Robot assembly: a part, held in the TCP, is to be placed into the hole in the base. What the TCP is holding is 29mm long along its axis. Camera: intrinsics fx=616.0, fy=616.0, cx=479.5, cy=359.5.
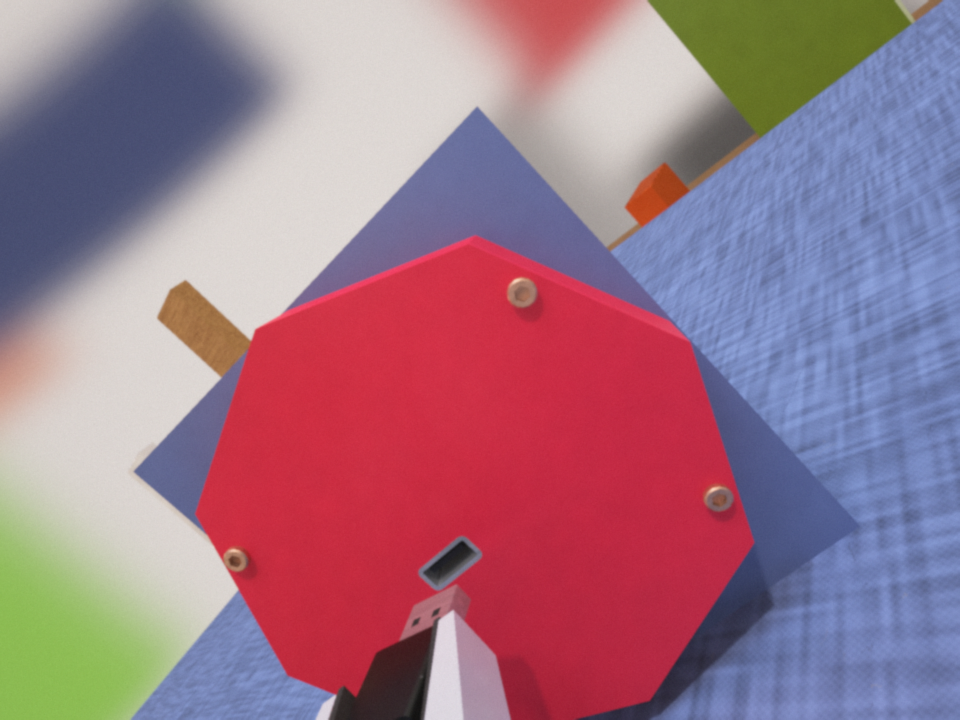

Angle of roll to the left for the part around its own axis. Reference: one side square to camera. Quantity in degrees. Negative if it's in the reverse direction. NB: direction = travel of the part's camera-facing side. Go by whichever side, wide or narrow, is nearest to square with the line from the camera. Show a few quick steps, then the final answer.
Across its tip, its midline runs from [434, 594] to [449, 609]
Square to the camera, that would run from [431, 597] to [452, 606]
So it's rolled about 33° to the right
Answer: -33
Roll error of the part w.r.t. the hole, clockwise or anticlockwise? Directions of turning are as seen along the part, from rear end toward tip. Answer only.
Clockwise
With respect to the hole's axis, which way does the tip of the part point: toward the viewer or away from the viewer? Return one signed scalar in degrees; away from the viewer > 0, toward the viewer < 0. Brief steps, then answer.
If it were straight, the part would be seen about 39° from end-on
It's seen about 49° from end-on
Its rear end leans 49 - 39 = 10° away from the viewer, so its tip points toward the viewer
Answer: -10
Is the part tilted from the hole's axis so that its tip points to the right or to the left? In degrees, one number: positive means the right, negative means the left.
7
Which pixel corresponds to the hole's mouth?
[449, 563]
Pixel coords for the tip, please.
[442, 602]
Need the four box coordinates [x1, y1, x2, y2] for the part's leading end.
[413, 583, 472, 620]
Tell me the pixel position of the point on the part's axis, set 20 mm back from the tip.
[408, 693]
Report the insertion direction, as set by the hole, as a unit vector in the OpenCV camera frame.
[0.07, -0.28, 0.96]
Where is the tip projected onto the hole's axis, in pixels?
[442, 602]
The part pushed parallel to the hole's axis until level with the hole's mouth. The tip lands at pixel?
[449, 563]
